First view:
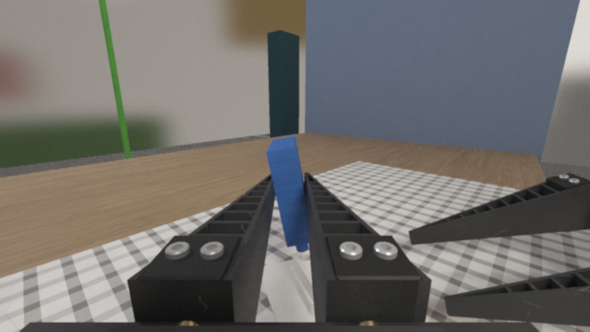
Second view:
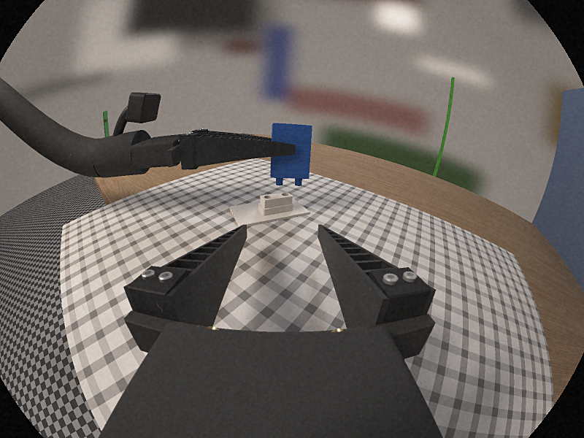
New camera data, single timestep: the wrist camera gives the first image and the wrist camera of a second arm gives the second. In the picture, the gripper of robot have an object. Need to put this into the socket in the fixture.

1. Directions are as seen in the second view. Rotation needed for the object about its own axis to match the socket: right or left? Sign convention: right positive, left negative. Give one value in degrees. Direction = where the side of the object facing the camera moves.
+21
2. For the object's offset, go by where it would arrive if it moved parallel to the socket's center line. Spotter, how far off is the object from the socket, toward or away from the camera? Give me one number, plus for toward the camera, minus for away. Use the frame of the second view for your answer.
-7.9 mm
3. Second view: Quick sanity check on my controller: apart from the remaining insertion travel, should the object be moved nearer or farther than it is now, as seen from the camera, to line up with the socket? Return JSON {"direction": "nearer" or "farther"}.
{"direction": "nearer"}
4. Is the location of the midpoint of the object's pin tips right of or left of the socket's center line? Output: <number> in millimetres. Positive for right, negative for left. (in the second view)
+13.4
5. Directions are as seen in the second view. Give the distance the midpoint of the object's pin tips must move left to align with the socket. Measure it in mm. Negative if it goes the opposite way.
+13.4
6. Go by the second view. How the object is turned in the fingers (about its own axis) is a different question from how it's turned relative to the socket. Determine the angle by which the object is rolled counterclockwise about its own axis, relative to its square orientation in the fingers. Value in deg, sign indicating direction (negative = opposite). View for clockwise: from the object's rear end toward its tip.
0
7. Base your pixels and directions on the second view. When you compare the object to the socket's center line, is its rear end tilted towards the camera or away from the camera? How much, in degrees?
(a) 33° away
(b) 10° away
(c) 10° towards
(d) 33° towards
b
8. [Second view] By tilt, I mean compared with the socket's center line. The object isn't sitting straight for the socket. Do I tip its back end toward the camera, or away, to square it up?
Toward
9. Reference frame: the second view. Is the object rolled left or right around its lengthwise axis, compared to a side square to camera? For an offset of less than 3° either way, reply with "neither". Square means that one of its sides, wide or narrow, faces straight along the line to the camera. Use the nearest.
Right
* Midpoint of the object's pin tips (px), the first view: (302, 240)
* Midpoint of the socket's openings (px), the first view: (311, 266)
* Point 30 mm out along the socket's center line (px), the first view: (312, 226)
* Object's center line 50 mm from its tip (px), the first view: (289, 174)
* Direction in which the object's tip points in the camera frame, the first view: [0.18, 0.95, 0.25]
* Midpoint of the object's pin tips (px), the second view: (288, 185)
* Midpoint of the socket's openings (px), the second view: (276, 195)
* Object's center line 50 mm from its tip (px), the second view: (290, 143)
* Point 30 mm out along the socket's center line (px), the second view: (278, 171)
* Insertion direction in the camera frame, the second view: [-0.08, 0.86, 0.51]
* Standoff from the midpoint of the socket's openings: 11.6 mm
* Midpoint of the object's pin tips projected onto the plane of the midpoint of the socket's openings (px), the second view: (288, 194)
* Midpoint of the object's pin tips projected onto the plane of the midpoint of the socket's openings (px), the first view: (302, 254)
